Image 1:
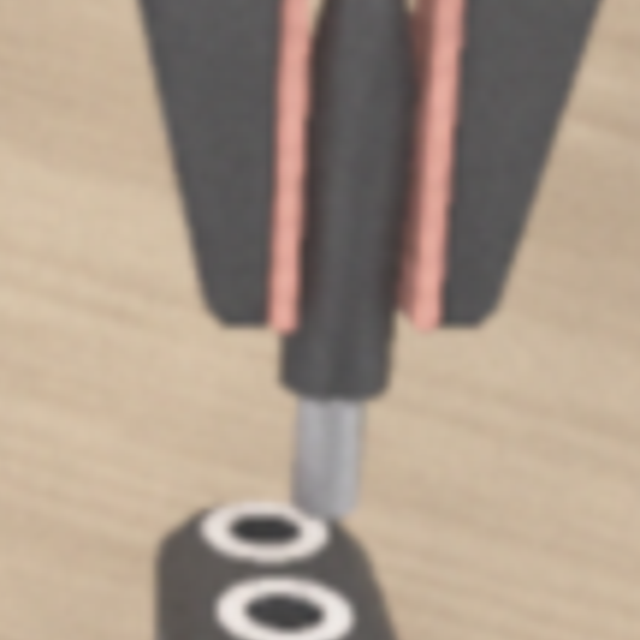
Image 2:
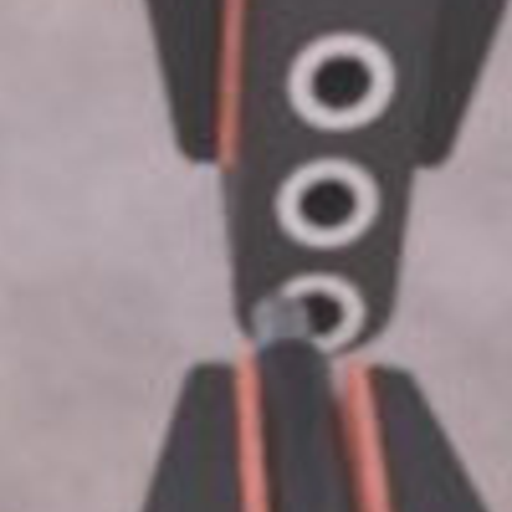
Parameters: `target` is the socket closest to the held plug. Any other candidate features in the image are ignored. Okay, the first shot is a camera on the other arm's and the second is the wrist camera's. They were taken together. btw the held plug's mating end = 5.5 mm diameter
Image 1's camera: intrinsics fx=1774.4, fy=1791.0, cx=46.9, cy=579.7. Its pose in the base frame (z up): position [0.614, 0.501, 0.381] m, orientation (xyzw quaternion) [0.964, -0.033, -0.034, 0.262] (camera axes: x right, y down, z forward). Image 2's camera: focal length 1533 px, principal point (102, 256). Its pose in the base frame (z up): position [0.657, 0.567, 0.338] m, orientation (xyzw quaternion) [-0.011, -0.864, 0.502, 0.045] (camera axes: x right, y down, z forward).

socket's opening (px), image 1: (264, 530)
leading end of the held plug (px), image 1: (323, 511)
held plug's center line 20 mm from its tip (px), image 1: (343, 267)
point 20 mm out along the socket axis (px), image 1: (280, 293)
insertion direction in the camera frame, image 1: [0.00, 0.88, 0.48]
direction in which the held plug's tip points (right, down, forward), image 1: [0.00, 0.88, 0.48]
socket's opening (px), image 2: (315, 314)
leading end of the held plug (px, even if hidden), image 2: (279, 311)
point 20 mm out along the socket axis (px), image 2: (337, 431)
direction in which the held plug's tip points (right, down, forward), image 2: [0.02, -0.52, 0.85]
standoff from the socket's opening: 2.7 mm
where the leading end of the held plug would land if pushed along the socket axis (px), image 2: (277, 297)
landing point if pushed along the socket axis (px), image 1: (320, 542)
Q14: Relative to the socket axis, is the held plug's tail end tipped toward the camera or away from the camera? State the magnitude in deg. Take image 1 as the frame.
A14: 0°
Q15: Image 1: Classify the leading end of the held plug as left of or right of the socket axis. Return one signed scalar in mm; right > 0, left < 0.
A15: 4.5
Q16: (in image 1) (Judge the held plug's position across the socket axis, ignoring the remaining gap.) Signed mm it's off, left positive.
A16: -4.5 mm
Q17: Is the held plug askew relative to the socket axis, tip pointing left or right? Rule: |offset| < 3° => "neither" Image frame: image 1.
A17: neither
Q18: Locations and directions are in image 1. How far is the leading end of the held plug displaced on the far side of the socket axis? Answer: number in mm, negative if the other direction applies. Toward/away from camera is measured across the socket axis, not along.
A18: -1.4
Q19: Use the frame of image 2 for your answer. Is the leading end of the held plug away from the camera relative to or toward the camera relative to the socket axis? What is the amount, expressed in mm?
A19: 2.9 mm toward
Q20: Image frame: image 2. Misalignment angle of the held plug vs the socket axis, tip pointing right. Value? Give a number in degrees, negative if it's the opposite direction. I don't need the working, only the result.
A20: 0
